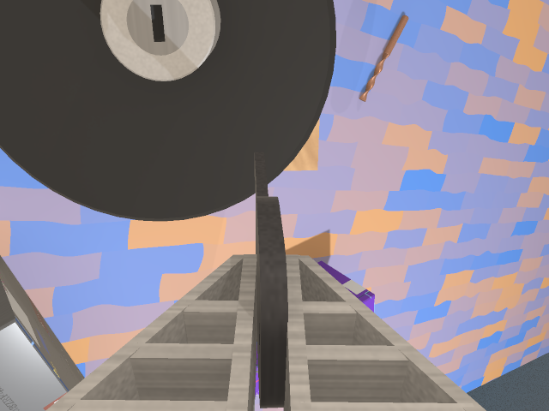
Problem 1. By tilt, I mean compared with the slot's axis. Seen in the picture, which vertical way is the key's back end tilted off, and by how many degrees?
Down, 5°
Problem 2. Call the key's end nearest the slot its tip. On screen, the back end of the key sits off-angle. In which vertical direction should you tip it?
Up
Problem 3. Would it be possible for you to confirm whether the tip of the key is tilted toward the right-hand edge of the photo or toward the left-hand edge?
It is tilted toward the left-hand edge.
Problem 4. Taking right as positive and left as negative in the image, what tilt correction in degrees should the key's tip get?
2°
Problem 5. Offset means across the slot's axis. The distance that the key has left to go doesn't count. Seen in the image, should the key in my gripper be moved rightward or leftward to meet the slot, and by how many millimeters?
Leftward, 21 mm
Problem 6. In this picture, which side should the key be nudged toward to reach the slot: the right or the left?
It should be nudged toward the left.
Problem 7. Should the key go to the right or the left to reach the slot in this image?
The left
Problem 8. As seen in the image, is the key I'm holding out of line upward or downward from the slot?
downward
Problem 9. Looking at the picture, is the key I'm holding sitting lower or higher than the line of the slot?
lower
